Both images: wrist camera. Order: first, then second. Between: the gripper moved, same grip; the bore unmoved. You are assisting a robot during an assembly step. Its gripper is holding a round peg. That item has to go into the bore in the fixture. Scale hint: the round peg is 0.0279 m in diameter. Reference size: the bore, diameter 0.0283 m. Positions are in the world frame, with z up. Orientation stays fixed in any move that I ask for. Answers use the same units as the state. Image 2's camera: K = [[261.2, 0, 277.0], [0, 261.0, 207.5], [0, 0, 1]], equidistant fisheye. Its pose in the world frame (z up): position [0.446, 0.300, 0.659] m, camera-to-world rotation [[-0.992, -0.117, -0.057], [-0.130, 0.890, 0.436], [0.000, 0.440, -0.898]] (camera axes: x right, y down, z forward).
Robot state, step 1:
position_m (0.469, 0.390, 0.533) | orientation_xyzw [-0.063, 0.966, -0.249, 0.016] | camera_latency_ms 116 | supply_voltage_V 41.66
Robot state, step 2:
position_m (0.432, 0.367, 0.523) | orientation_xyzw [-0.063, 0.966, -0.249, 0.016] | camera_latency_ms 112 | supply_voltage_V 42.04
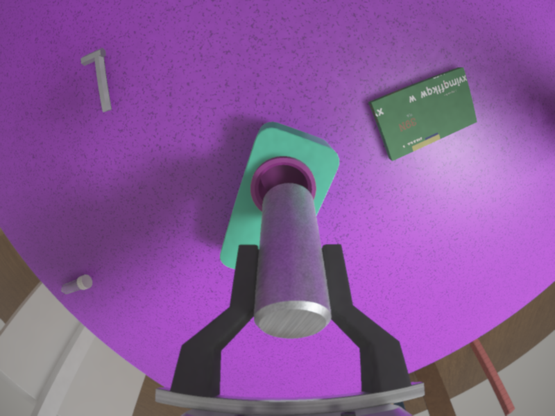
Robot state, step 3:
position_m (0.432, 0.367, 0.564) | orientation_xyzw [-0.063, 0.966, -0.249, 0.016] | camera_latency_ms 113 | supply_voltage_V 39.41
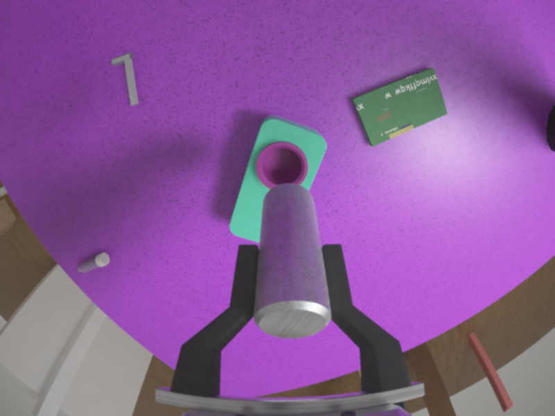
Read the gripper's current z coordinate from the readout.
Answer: 0.564 m

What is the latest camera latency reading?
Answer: 113 ms

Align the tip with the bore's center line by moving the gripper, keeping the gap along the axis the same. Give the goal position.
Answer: (0.435, 0.362, 0.564)

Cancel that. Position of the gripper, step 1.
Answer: (0.469, 0.390, 0.533)
